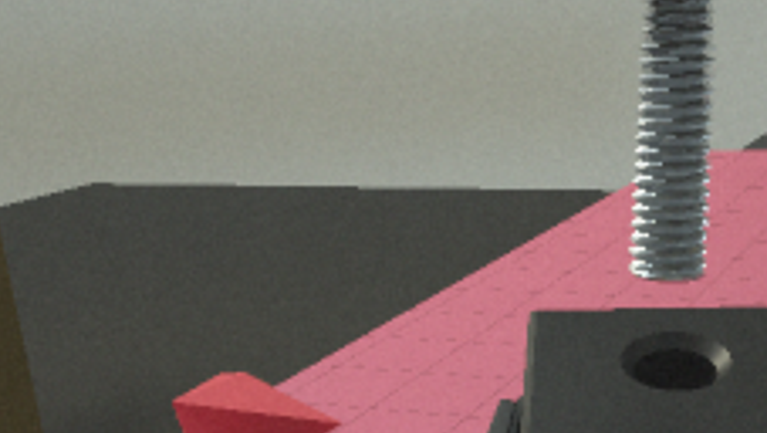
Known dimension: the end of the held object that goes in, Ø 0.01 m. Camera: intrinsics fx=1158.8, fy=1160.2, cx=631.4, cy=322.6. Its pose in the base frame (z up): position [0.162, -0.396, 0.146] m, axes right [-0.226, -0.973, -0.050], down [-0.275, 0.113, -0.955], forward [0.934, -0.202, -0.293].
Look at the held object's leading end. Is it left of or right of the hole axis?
Left

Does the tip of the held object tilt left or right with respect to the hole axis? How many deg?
Left, 1°

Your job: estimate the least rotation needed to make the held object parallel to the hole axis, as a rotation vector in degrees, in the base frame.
[-5, -14, -1]

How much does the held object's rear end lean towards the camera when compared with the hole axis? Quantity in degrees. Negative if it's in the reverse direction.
-15

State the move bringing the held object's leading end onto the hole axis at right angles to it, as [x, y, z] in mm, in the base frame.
[0.3, -1.5, 0.1]

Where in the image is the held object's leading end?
(667, 274)

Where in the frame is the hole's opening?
(675, 360)

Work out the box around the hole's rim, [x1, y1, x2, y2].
[633, 338, 717, 383]

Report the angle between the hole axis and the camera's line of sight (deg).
58°

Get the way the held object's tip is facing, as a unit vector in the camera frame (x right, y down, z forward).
[-0.04, 0.96, 0.27]

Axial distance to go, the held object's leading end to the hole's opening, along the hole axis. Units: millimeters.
13.4 mm

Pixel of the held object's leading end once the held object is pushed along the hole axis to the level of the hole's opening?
(665, 362)
